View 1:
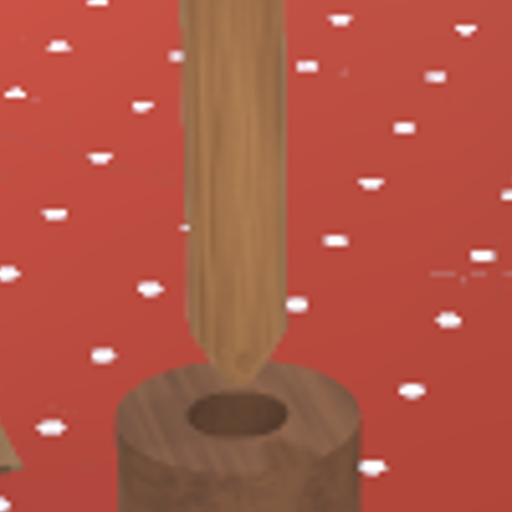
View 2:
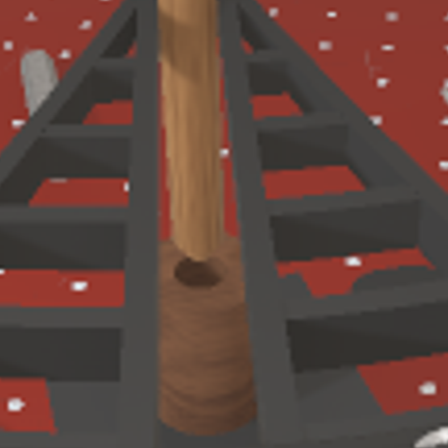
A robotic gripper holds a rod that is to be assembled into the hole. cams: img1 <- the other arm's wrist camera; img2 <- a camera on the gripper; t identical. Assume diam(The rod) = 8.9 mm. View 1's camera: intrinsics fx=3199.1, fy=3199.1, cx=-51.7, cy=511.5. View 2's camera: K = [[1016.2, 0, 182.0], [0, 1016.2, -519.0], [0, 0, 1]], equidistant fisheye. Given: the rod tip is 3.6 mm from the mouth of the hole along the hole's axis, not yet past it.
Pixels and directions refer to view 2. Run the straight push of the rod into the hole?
Yes. It's lined up and straight, so push it straight in.

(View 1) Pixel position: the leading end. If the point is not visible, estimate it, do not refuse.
(239, 379)

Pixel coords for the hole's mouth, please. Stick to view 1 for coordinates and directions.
(237, 414)

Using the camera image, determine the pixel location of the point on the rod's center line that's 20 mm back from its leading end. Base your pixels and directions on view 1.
(235, 174)

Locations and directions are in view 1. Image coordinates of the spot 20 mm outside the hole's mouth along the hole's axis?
(233, 212)

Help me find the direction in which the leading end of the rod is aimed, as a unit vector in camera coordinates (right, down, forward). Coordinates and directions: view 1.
[0.06, 0.87, 0.49]

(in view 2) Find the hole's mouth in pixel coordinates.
(200, 271)

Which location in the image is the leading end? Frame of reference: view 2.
(199, 256)

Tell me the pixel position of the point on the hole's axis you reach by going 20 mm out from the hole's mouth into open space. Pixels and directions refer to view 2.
(196, 191)

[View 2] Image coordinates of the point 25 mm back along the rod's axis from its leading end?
(194, 152)

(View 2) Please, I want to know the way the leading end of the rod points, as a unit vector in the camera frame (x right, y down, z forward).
[0.04, 1.00, 0.01]

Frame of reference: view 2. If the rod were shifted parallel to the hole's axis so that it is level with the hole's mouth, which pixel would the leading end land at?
(200, 270)

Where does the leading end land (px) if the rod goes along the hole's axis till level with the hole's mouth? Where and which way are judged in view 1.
(239, 414)
